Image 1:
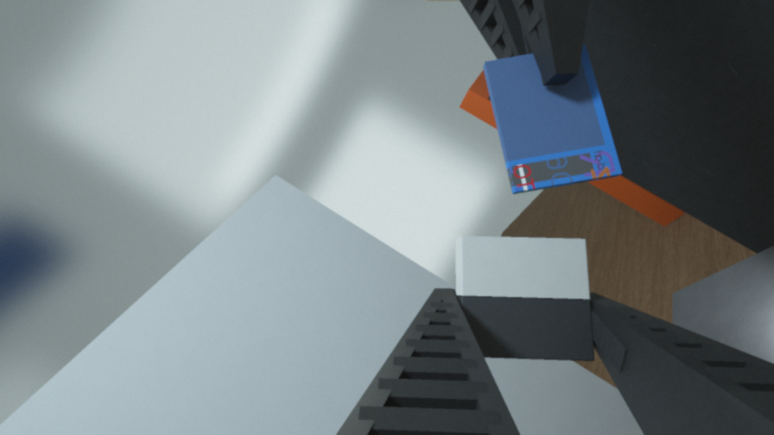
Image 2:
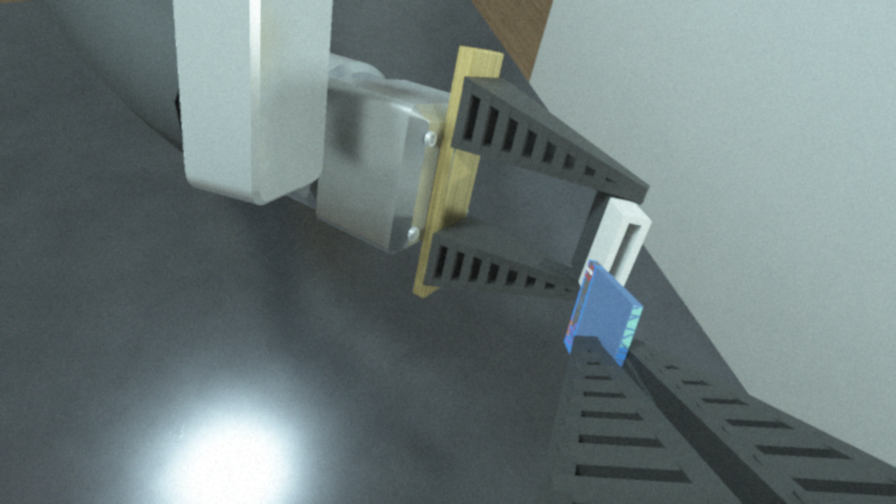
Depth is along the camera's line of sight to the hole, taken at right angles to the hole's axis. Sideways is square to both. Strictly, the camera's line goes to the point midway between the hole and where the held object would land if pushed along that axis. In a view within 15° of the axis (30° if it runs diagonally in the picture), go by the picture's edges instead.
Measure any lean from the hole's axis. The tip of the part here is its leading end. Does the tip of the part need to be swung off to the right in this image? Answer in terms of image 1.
No.
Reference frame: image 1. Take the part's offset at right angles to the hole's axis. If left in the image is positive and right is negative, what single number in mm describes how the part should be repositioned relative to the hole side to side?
+11.2 mm
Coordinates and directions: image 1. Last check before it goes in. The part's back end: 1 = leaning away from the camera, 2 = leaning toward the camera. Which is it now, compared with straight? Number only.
2
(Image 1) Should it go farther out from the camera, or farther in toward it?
Farther out from the camera, 7.4 mm.
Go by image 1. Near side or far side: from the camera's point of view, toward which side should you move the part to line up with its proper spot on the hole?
Far side
